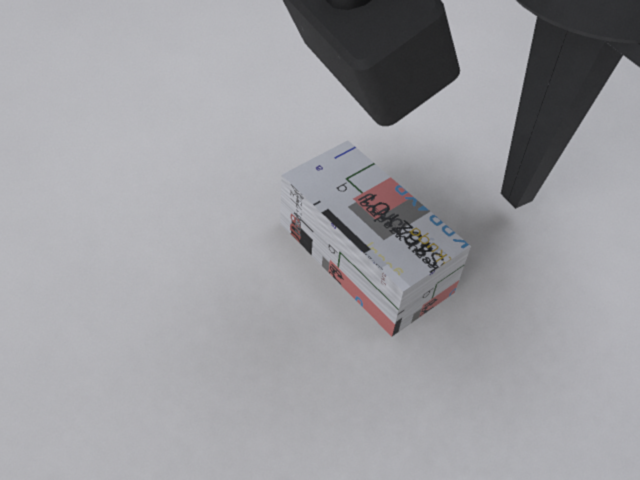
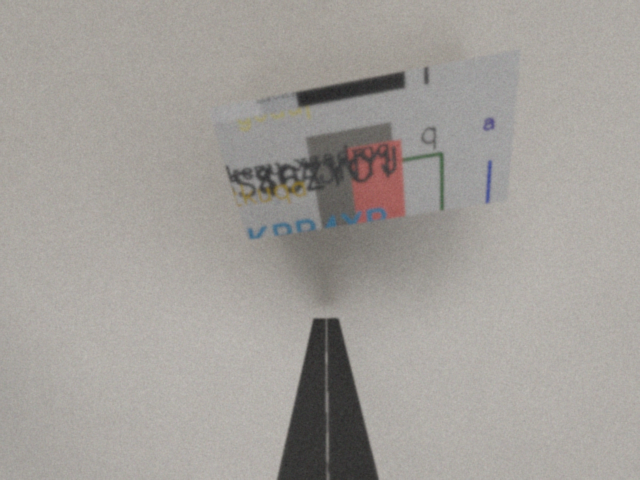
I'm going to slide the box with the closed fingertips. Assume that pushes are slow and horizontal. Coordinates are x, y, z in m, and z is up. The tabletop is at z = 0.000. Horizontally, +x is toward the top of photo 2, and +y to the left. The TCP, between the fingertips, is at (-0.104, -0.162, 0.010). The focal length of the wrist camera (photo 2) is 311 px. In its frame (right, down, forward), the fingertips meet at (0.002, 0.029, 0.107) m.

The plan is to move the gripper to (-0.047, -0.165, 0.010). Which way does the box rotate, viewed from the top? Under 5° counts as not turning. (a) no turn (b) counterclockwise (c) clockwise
c
